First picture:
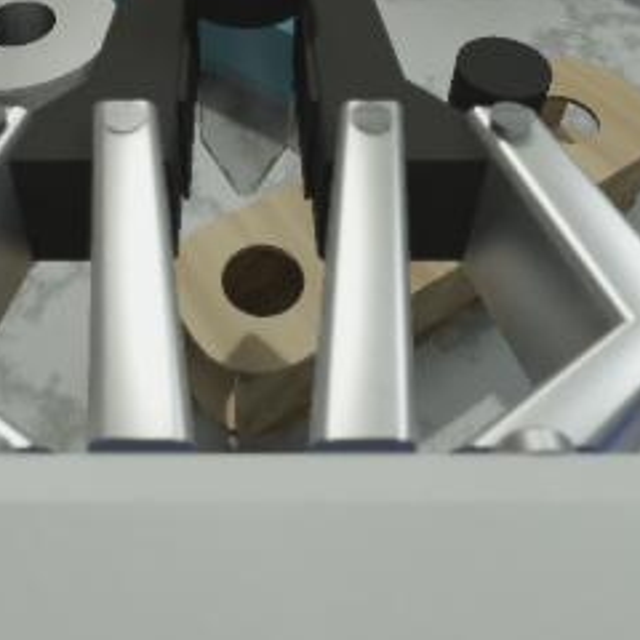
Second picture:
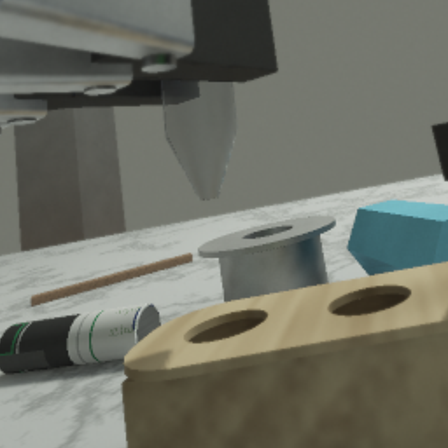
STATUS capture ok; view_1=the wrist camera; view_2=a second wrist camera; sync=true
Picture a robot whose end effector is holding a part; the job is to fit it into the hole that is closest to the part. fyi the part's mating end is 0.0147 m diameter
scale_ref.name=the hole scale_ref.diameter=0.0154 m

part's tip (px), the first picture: (245, 188)
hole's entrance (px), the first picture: (262, 279)
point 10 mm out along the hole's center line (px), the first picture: (263, 245)
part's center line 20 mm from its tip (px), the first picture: (245, 98)
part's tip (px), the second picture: (209, 199)
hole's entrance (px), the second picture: (226, 325)
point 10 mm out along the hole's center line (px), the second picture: (218, 267)
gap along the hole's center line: 22.3 mm
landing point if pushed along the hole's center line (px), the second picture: (225, 319)
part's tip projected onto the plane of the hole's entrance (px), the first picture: (244, 267)

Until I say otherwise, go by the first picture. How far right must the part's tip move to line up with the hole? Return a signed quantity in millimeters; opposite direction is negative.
3.4

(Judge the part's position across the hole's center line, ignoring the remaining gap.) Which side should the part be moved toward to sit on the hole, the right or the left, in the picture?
right

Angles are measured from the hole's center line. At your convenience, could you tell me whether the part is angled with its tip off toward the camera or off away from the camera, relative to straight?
Toward

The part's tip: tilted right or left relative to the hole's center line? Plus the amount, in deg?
0 degrees

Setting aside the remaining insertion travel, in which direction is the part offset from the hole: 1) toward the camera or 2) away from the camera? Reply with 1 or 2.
2

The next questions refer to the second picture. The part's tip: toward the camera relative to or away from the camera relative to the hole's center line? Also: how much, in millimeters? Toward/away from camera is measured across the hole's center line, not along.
4.2 mm away

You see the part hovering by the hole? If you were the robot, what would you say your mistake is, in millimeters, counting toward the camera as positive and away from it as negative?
-4.2 mm
